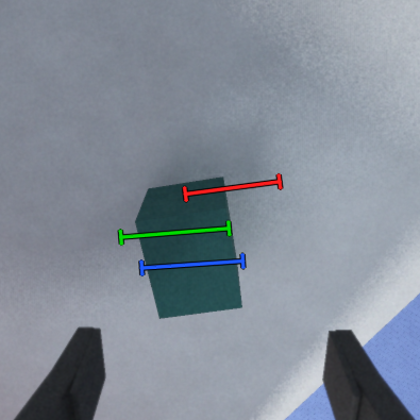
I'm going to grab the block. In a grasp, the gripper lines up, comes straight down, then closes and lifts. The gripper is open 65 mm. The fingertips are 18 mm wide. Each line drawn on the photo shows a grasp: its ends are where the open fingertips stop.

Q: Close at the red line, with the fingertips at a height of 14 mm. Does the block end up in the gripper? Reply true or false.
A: false
